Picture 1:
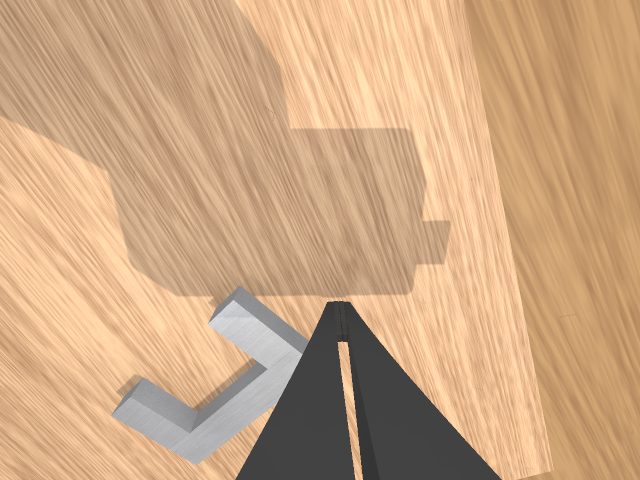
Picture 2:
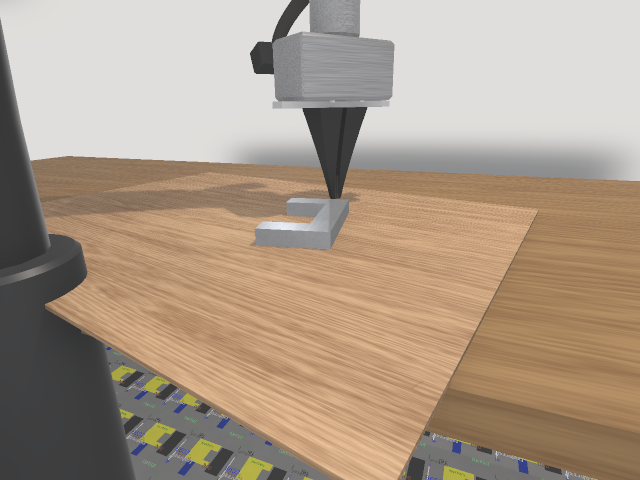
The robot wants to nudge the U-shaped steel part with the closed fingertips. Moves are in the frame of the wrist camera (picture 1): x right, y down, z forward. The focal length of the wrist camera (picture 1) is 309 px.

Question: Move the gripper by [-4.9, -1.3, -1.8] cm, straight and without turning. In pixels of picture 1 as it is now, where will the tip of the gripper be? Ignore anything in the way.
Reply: [225, 283]

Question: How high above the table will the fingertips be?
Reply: 1.8 cm

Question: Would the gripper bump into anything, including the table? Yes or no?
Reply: No
